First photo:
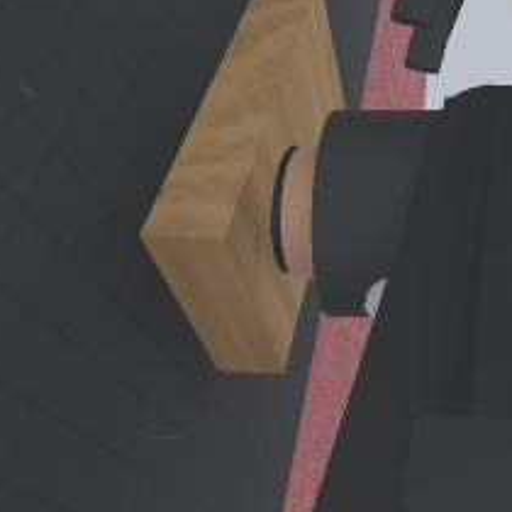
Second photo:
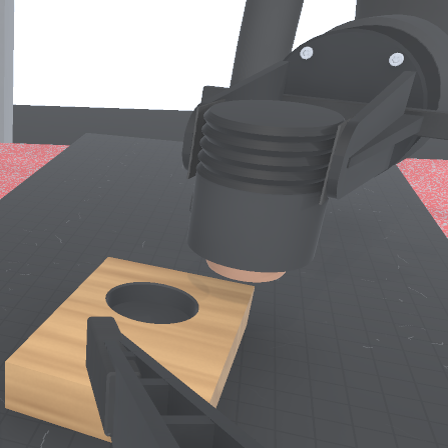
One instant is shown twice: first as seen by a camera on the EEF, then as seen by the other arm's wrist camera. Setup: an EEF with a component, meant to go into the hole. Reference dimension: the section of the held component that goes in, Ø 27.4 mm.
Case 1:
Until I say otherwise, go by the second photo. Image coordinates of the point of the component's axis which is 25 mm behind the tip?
(257, 198)
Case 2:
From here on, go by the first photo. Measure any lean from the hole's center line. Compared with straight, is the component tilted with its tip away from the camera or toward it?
It's tilted with its tip toward the camera.
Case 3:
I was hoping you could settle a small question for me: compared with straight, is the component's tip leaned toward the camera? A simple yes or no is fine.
Yes
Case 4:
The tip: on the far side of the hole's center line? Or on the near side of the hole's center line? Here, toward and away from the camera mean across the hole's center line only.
Near side
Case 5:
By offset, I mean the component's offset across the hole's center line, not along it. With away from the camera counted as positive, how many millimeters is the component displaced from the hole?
-33.9 mm
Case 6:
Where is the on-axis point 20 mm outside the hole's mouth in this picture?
(369, 210)
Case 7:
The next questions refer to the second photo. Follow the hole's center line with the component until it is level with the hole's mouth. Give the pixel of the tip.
(239, 294)
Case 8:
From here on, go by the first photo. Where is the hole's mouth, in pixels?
(291, 208)
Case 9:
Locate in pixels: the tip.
(298, 211)
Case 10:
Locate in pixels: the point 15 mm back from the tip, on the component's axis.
(370, 211)
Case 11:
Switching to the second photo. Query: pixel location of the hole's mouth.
(151, 301)
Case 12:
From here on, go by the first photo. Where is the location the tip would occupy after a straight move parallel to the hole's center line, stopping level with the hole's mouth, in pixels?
(243, 209)
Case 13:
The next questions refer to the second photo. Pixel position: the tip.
(245, 265)
